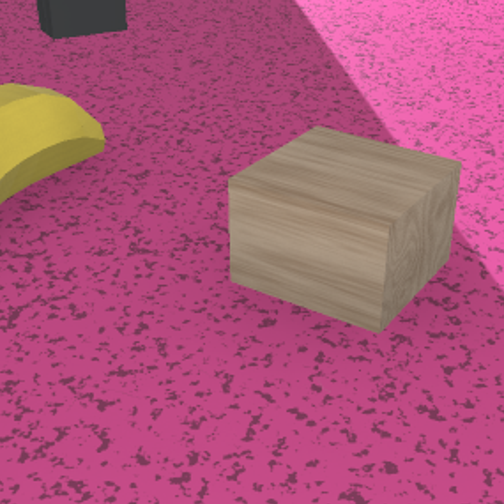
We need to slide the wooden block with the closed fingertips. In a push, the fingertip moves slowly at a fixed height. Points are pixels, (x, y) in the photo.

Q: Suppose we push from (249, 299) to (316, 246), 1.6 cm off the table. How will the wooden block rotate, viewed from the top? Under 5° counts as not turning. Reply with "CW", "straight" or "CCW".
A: straight
